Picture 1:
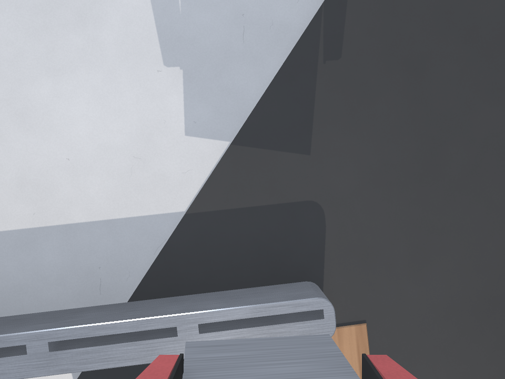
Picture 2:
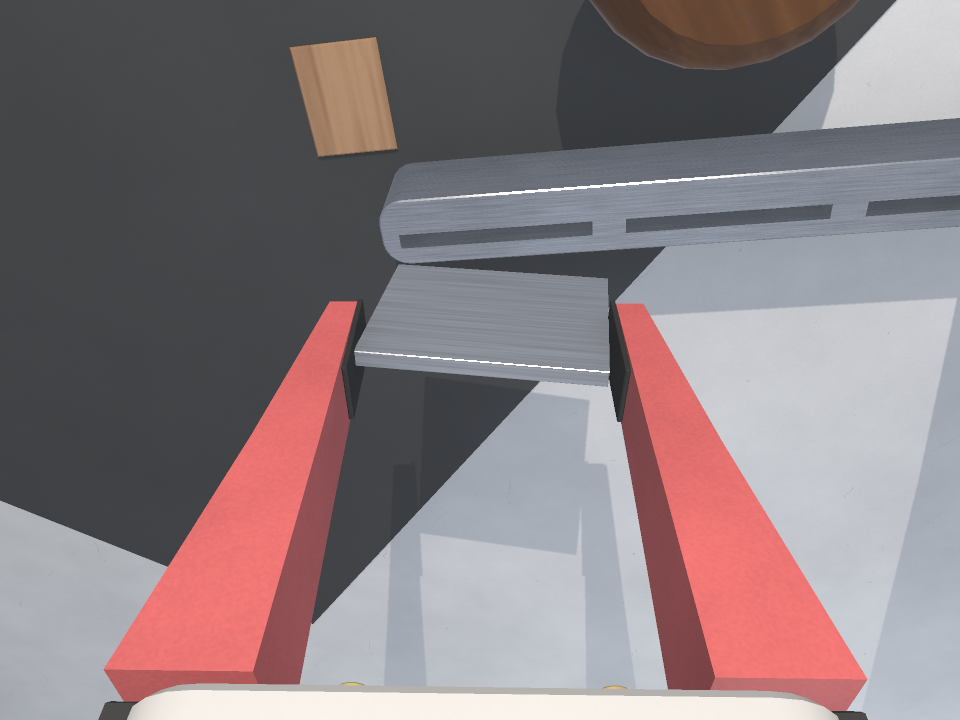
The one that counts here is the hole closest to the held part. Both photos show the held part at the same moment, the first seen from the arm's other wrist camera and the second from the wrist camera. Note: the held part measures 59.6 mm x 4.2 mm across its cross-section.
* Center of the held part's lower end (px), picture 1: (258, 342)
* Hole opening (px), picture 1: (261, 321)
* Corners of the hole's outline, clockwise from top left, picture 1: (198, 324), (323, 309), (324, 318), (199, 334)
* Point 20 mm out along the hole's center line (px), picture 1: (264, 338)
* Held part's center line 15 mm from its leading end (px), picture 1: (264, 361)
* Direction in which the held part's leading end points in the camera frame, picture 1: [-0.12, -0.10, 0.99]
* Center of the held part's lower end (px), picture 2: (501, 277)
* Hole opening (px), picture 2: (494, 235)
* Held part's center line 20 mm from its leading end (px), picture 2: (493, 311)
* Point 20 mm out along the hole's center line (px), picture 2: (492, 267)
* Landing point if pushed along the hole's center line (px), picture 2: (503, 236)
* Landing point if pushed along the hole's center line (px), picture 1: (255, 320)
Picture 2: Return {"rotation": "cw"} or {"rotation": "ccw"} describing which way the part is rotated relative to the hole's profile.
{"rotation": "cw"}
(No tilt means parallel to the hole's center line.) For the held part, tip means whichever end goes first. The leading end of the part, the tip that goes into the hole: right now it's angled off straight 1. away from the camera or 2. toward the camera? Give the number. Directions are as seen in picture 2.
1
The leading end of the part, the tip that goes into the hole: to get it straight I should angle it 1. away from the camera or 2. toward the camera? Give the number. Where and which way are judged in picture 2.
2
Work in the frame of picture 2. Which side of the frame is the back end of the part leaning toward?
Left
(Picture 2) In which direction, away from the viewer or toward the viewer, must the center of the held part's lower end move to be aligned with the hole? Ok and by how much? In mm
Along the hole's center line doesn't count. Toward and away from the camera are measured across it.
0.4 mm toward
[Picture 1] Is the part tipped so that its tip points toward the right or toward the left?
Its tip points toward the left.
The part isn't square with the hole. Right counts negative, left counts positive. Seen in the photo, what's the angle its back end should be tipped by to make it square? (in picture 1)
4°
